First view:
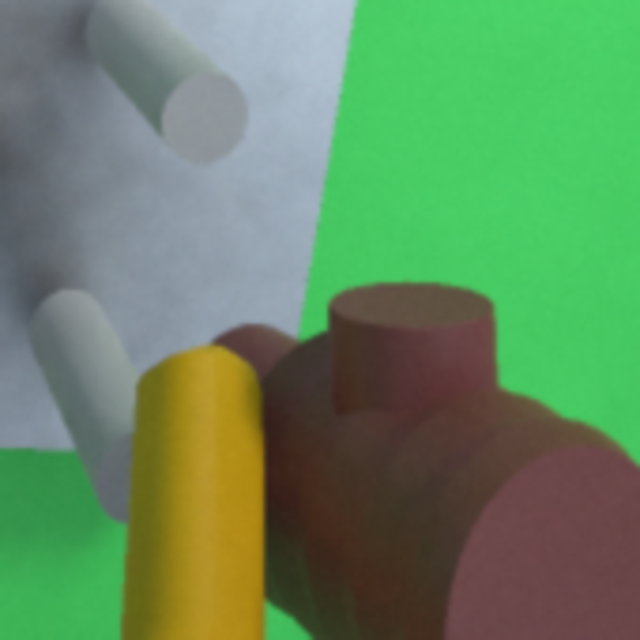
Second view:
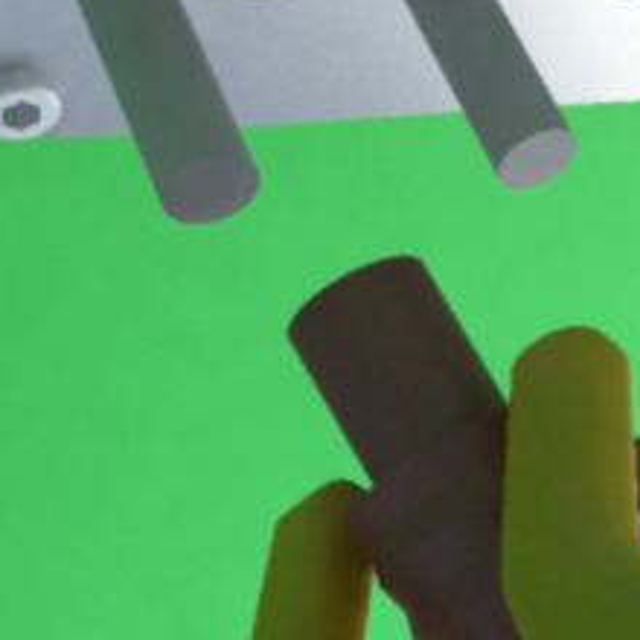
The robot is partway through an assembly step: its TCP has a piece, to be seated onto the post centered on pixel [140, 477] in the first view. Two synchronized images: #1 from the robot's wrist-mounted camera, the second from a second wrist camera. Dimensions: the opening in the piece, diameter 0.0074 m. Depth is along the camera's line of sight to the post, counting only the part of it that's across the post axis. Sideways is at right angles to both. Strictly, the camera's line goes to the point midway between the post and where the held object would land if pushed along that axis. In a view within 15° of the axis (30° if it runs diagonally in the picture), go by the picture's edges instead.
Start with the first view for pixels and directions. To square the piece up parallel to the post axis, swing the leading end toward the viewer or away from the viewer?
toward

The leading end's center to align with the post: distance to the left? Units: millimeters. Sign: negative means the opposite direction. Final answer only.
9.1

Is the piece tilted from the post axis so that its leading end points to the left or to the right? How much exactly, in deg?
12° left

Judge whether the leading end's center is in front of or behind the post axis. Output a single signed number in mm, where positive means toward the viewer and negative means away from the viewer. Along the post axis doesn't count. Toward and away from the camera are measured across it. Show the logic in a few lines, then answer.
The first view: leading end at [244, 407], post at [140, 477]
The second view: leading end at [355, 297], post at [211, 191]
Let g be the gap along the axis, d the offset away from the first view's camera, and s the offset to the right in the first view
s ≈ 9.1 mm
In the first view it looks 0.1 mm out along the axis: 0.53 g + 0.85 d - 0.05 s = 0.1
In the second view it looks 10.8 mm out along the axis: 0.8 g + 0.17 d + 0.57 s = 10.8
Solving: g = 7.9 mm, d = -4.3 mm
=> 4.3
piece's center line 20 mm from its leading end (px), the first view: [390, 499]
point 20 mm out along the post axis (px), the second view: [313, 426]
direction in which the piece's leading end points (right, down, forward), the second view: [-0.51, -0.85, 0.13]
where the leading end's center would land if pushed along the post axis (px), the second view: [317, 217]
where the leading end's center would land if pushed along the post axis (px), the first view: [213, 359]

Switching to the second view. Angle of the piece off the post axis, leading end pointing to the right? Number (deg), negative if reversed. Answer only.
-6
